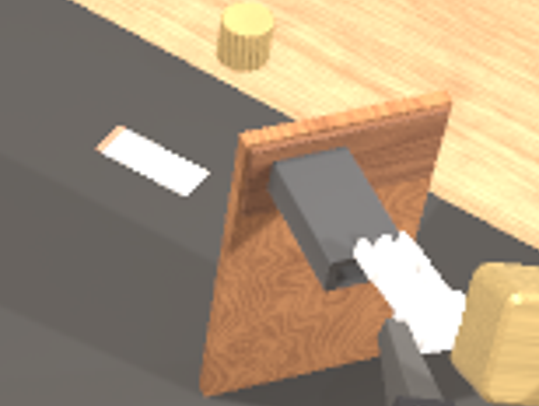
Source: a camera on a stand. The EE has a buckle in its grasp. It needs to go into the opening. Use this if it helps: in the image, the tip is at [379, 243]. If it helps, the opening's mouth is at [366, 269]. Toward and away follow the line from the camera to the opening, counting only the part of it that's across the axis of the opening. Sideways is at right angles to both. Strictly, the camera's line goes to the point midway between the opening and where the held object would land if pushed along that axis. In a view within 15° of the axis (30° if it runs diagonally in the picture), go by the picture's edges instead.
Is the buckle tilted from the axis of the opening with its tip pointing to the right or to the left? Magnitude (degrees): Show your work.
Tip at [379, 243]
30 mm back along its center line: [428, 309]
If it were straight, that would be at [420, 312]
The difference has a component of 8.7 px to the right
At about 3.34 px/mm, that's 8.7 / 3.34 = 2.6 mm
Its back end leans asin(2.6 / 30) = 5° that way, so its tip points to the left
Final answer: Left, 5°
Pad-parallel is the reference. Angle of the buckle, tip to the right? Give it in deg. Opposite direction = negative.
-18
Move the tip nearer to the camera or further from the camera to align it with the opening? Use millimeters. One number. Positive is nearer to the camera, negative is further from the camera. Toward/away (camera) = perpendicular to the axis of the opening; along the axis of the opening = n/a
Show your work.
Tip at [379, 243], opening at [366, 269]
Gap along the axis ≈ 2.7 mm
Pushed straight in, it lands at [375, 237]
Its miss has a component of 22.9 px nearer to the camera
Scale that way ≈ 1.76 px/mm
Offset = 22.9 / 1.76 = 13.0 mm
Final answer: -13.0
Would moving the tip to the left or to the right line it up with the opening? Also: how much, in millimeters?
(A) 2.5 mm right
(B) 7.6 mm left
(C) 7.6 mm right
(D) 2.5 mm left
B
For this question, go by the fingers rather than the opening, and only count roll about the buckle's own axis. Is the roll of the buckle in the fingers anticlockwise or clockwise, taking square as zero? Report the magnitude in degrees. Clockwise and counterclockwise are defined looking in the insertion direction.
0°
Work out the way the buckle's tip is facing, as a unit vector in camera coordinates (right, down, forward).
[-0.35, -0.69, 0.63]
